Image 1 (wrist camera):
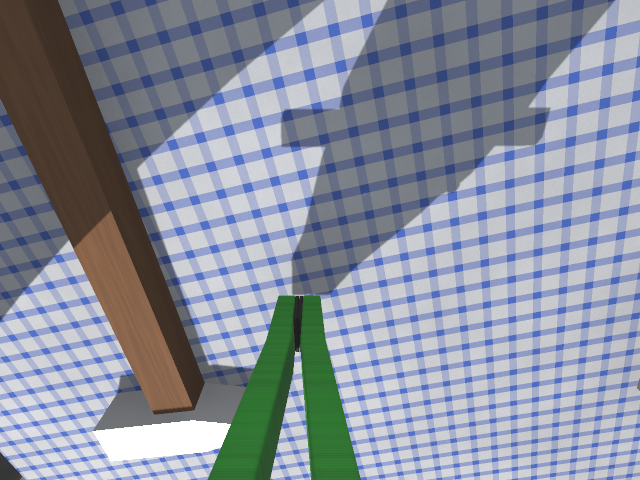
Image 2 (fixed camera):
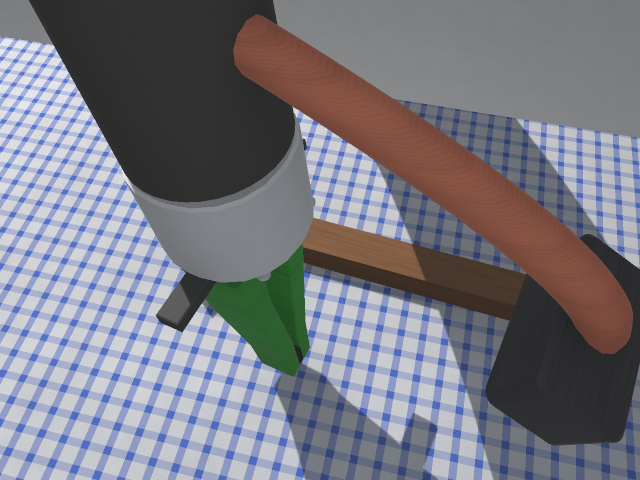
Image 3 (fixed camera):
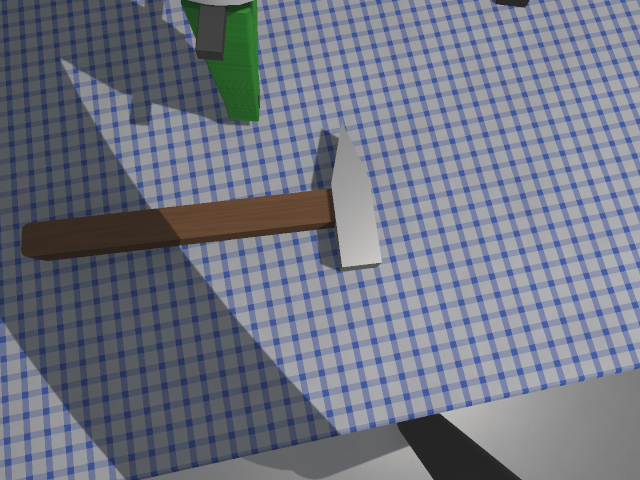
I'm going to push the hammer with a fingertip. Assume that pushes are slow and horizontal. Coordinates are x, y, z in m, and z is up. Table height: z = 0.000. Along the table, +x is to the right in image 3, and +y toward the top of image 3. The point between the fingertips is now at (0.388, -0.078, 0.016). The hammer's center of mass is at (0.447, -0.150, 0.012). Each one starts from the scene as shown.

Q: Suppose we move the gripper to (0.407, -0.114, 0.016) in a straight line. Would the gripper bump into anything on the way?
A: No.

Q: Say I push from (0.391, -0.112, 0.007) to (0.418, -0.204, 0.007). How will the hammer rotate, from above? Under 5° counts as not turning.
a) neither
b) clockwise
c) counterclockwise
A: c

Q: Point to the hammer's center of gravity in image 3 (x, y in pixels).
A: (331, 211)

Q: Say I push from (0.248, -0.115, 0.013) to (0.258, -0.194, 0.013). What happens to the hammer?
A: It slides, and turns counterclockwise by about 15° (seen from above).

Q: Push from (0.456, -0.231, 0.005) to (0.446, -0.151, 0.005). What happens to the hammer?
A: It slides along with almost no turn.
